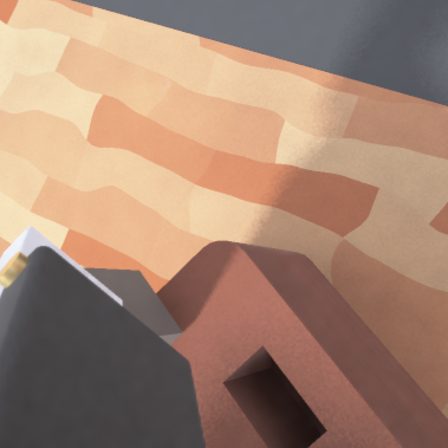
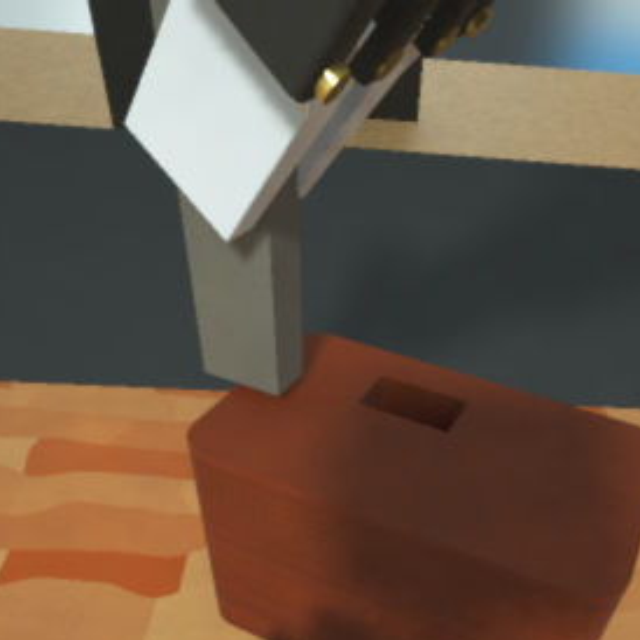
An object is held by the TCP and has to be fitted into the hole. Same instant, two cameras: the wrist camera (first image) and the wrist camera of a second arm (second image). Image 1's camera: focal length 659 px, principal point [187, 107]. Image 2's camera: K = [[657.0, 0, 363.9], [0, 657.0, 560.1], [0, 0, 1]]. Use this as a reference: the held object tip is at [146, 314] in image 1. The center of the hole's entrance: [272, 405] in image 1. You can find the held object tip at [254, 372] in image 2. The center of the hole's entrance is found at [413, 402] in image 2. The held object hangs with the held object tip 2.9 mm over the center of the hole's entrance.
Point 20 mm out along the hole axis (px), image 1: [238, 421]
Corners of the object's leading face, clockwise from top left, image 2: [205, 371], [231, 350], [302, 373], [278, 396]
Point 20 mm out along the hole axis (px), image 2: [423, 316]
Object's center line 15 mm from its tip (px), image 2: [248, 307]
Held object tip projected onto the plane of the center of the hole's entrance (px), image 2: [255, 384]
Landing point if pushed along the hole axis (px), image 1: [152, 314]
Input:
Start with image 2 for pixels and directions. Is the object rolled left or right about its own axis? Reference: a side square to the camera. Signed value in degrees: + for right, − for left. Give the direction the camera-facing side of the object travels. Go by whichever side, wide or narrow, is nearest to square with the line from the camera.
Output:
-35
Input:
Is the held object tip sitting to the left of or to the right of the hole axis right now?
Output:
Left
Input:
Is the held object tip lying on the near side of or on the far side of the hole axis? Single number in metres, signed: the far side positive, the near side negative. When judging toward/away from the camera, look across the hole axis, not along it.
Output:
+0.005
